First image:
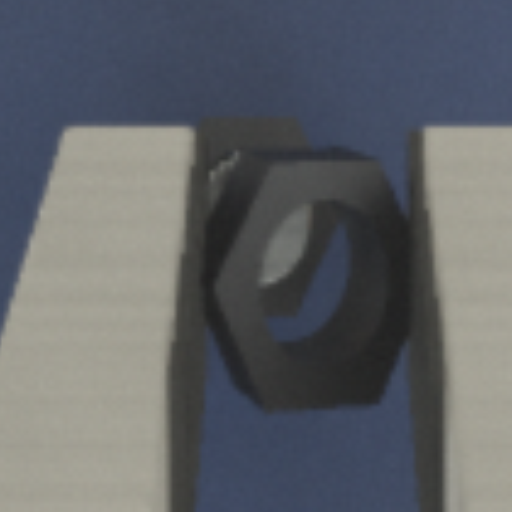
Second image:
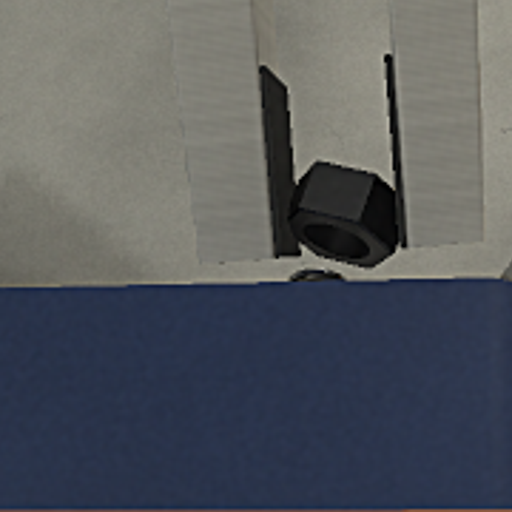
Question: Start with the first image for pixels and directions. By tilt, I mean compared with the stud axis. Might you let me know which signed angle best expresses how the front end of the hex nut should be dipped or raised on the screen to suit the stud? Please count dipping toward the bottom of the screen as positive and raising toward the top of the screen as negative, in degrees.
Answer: +7°
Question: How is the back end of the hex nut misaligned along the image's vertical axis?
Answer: Tilted down
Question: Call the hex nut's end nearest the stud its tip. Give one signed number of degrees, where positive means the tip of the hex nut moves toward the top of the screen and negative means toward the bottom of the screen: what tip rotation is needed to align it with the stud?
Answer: -7
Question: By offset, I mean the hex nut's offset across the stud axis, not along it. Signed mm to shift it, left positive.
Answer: 2.2 mm
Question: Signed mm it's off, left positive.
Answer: -2.2 mm
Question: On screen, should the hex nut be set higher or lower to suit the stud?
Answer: higher
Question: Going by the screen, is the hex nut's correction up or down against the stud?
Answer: The correction is up on the screen.
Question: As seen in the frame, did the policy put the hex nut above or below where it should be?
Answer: Below
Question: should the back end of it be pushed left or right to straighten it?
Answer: left
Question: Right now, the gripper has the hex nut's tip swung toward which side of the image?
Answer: Left
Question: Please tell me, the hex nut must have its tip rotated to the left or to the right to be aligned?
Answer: To the right.
